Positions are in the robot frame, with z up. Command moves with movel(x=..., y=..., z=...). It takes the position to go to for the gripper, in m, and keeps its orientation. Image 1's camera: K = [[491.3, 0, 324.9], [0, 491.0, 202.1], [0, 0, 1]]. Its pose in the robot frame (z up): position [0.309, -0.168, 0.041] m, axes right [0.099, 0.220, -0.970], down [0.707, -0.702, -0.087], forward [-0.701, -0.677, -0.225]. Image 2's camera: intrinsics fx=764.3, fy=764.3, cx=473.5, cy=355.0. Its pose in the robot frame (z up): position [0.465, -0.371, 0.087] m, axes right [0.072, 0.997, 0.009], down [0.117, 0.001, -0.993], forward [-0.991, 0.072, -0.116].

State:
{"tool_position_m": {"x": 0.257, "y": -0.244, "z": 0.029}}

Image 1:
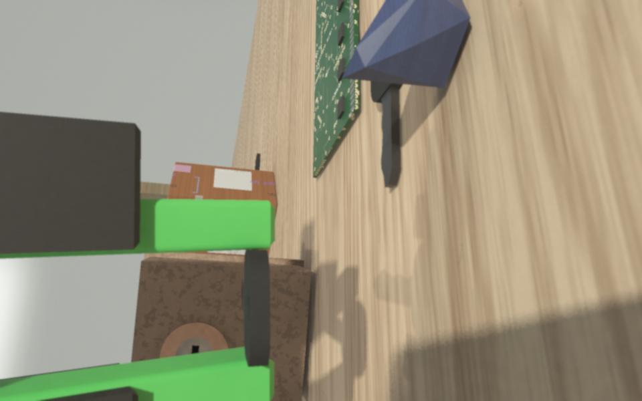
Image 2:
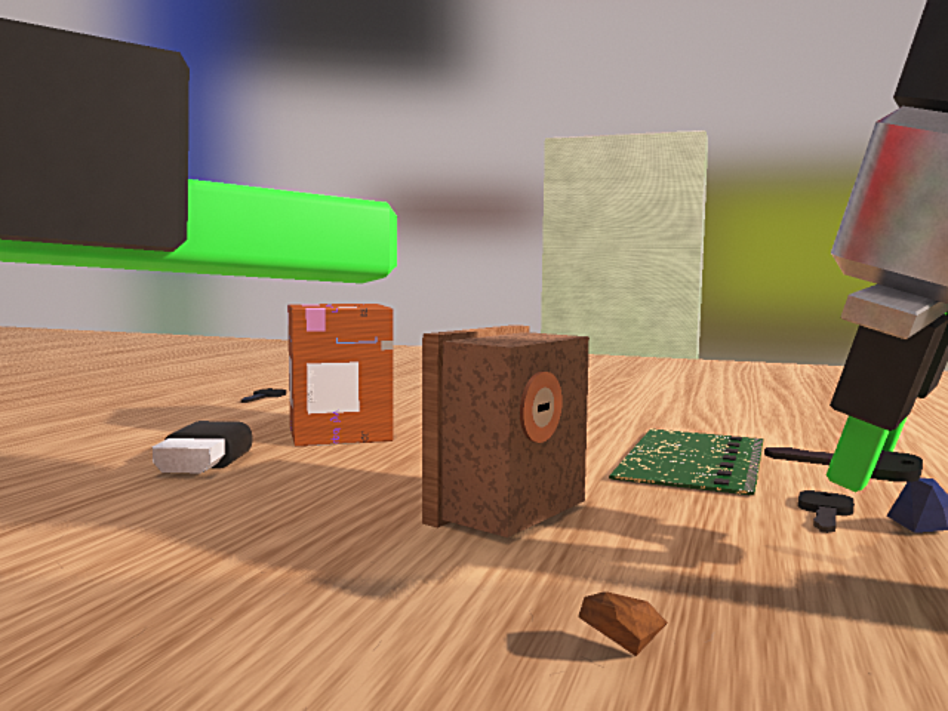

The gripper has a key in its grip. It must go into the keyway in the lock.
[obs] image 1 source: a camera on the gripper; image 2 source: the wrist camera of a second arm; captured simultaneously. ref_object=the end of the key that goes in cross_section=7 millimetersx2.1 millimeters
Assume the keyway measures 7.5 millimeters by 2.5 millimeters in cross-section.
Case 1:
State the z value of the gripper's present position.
0.029

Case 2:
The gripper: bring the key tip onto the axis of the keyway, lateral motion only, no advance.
movel(x=0.280, y=-0.264, z=0.040)
